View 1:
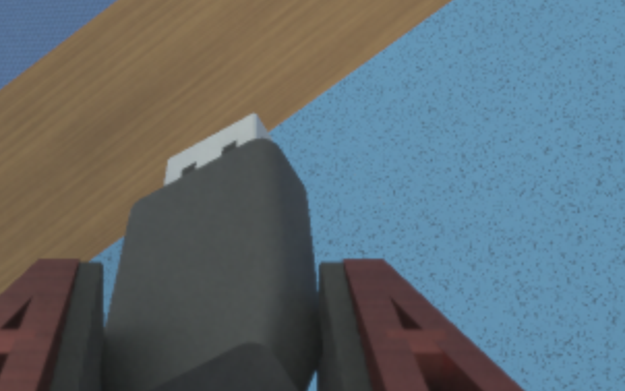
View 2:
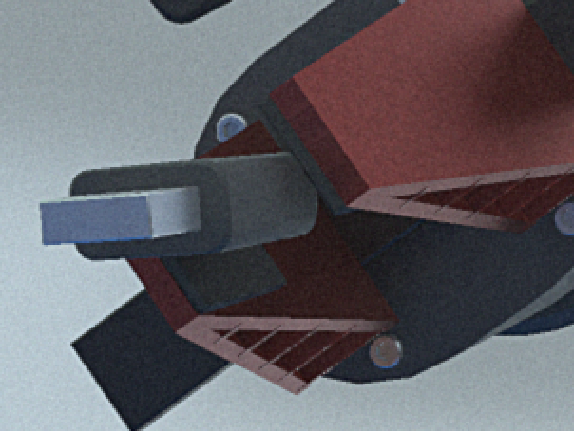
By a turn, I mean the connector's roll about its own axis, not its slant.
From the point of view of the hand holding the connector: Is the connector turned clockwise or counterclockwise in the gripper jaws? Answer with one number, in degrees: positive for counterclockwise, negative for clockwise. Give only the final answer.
+31.1
